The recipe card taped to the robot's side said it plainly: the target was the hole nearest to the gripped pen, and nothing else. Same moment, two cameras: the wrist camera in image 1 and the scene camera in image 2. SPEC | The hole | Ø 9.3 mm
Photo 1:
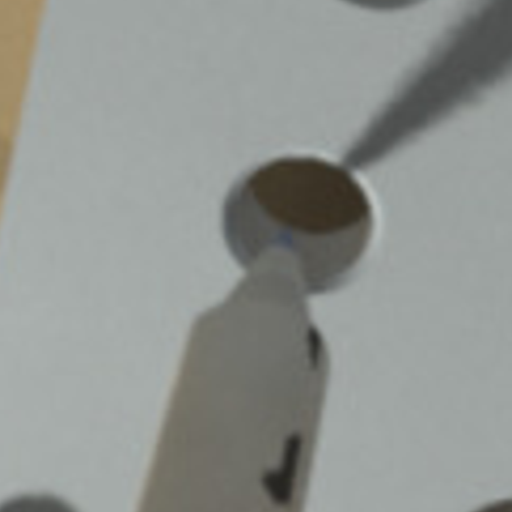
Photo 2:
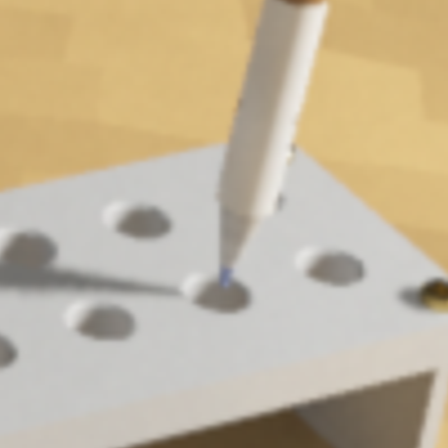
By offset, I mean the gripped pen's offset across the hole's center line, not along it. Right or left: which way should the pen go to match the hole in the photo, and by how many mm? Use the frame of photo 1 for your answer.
Right, 0.9 mm
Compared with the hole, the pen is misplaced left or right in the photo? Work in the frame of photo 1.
Left
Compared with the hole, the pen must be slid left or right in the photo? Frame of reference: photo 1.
Right
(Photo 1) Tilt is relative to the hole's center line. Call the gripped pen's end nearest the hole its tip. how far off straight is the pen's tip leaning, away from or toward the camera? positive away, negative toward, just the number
-4°
